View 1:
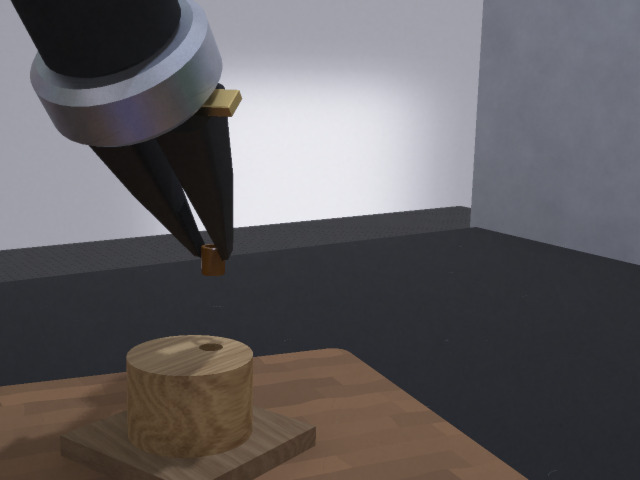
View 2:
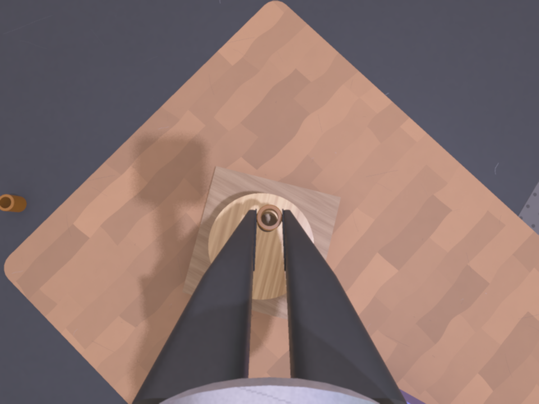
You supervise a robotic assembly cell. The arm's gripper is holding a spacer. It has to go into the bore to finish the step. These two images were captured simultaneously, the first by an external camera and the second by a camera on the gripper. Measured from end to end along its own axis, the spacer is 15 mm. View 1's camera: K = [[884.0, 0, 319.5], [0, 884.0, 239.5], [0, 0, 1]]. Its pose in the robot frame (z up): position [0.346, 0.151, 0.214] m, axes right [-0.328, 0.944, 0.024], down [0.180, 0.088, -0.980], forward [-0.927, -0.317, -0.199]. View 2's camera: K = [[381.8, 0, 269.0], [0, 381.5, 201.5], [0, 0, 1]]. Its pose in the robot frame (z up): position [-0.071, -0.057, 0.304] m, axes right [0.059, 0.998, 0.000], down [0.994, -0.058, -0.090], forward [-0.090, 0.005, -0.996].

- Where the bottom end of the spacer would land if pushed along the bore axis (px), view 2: [269, 221]
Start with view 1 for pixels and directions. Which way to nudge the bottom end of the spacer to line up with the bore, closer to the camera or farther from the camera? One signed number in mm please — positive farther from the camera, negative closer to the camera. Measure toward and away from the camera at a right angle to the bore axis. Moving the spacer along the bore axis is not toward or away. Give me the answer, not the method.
0.6
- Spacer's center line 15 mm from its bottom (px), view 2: [269, 217]
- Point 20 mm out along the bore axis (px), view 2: [267, 220]
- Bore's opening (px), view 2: [267, 221]
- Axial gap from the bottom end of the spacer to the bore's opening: 42.5 mm
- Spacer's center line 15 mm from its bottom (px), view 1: [213, 246]
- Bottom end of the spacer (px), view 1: [213, 273]
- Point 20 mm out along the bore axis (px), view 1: [210, 312]
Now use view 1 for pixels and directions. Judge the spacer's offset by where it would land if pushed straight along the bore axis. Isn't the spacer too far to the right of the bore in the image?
Yes
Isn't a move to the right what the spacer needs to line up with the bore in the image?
No
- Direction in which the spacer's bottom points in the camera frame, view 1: [-0.02, 0.98, 0.20]
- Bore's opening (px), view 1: [210, 347]
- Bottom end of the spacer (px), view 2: [269, 218]
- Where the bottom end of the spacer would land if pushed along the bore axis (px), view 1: [213, 347]
